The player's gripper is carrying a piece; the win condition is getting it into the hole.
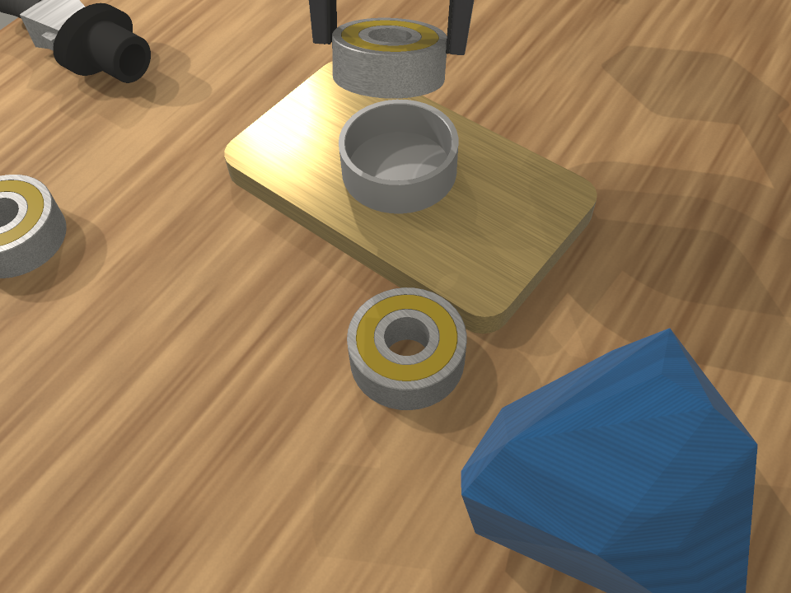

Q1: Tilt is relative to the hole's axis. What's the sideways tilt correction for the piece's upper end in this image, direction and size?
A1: Left, 3.8°
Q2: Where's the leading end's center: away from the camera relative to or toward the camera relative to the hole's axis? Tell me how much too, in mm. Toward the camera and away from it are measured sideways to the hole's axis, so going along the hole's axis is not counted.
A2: away, 7 mm
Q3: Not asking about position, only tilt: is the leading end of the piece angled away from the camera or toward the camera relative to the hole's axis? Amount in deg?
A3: toward, 19.4°
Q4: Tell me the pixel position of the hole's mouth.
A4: (398, 140)
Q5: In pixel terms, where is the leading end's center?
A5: (388, 76)
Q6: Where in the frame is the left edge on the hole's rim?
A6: (345, 142)
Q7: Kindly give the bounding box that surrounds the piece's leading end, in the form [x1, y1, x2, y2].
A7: [332, 57, 444, 98]
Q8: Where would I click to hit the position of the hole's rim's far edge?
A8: (397, 103)
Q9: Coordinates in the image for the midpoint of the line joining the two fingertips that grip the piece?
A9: (390, 44)
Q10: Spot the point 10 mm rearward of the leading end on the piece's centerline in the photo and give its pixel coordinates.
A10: (389, 48)
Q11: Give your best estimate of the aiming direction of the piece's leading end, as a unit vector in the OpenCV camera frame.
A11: [-0.03, 0.81, 0.59]
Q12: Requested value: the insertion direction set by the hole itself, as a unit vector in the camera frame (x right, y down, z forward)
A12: [0.03, 0.56, 0.83]
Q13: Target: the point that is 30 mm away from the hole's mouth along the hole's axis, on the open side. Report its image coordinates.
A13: (396, 75)
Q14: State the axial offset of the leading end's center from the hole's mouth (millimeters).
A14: 24 mm
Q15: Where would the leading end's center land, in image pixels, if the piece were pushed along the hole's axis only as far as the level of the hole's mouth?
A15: (390, 127)
